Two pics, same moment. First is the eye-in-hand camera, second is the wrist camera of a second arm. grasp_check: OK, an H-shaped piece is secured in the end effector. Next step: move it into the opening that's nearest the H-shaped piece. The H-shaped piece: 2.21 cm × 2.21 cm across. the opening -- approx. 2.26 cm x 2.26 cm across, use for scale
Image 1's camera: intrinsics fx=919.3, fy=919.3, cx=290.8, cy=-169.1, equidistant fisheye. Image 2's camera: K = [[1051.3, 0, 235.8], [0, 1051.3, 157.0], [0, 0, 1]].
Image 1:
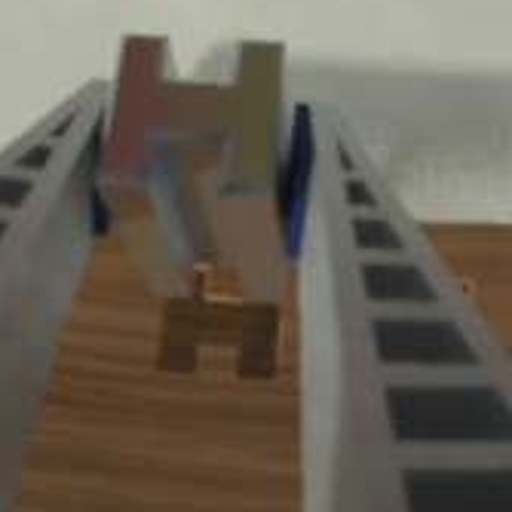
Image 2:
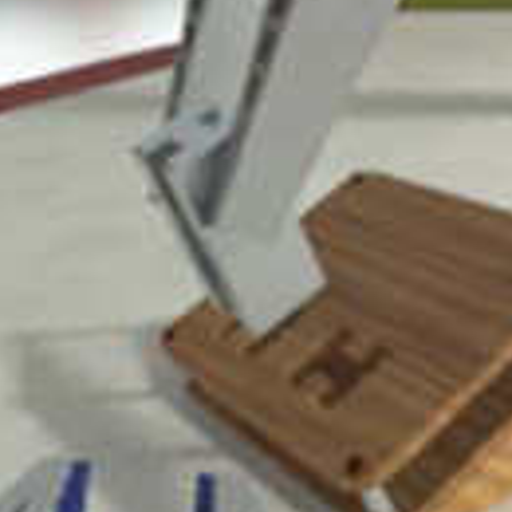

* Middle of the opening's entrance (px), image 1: (222,321)
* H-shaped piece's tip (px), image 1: (225,242)
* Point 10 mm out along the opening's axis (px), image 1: (222,307)
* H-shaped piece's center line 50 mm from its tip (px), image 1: (193,113)
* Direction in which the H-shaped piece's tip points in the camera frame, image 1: [0.02, 0.71, 0.71]
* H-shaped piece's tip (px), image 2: (269,296)
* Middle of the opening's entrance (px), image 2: (334,365)
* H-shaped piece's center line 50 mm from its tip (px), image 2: (191,138)
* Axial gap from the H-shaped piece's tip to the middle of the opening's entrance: 29.9 mm
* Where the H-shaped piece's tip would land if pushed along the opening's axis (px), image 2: (318,379)
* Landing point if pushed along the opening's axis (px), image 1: (225,294)

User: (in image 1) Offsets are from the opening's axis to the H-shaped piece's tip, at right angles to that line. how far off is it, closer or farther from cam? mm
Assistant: farther, 6.0 mm

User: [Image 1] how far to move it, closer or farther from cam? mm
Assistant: closer, 6.0 mm

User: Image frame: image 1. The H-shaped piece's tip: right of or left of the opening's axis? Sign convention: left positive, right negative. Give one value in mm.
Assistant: -0.5

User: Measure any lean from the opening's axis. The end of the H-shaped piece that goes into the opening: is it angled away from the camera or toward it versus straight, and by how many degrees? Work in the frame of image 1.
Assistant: Away from the camera, 2°

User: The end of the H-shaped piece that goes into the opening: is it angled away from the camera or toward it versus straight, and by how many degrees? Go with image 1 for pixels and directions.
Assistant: Away from the camera, 2°

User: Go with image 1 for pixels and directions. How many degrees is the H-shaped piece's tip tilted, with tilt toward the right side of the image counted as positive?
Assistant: 5°

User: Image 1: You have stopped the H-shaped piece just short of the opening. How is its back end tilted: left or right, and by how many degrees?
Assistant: Left, 5°

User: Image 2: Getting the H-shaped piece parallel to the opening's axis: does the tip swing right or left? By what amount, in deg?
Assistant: Right, 4°
